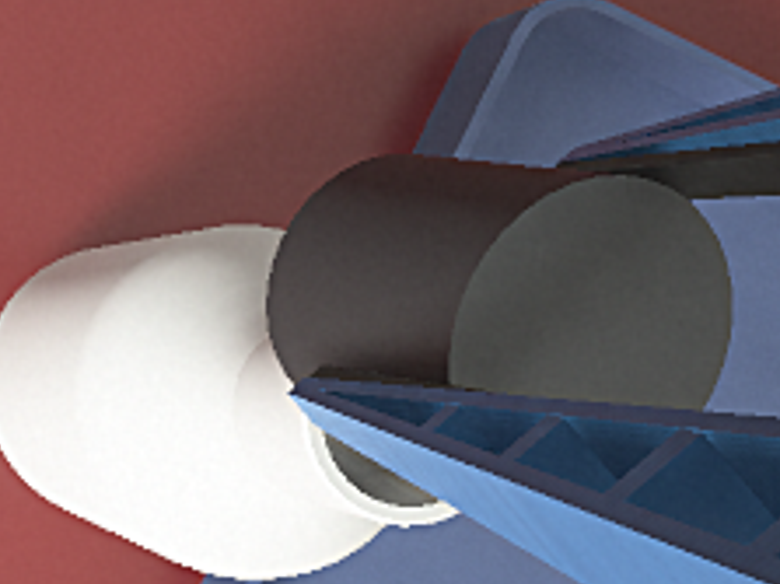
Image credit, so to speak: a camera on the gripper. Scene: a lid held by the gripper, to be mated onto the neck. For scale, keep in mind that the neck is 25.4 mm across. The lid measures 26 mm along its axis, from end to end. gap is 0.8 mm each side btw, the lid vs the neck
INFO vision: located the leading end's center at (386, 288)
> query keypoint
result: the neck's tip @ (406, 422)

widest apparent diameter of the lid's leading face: 274 px
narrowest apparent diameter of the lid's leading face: 228 px
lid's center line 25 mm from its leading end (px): (583, 337)
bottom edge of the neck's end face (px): (405, 521)
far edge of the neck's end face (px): (505, 426)
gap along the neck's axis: 7.8 mm
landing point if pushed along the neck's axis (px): (348, 290)

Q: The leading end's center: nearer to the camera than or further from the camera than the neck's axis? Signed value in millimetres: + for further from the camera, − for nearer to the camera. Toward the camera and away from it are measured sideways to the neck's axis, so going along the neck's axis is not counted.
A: -7.4

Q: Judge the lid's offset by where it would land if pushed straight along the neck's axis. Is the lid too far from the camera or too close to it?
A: Too close to the camera, by 7.4 mm.

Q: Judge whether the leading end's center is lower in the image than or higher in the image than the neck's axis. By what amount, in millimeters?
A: higher, 15.9 mm

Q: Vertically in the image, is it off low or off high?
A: High

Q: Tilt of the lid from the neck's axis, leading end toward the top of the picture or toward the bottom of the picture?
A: up

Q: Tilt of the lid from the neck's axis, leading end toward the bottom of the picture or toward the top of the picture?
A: up

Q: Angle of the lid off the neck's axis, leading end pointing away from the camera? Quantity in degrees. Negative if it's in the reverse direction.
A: -11

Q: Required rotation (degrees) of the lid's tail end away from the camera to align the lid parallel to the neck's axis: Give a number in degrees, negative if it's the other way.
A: -11
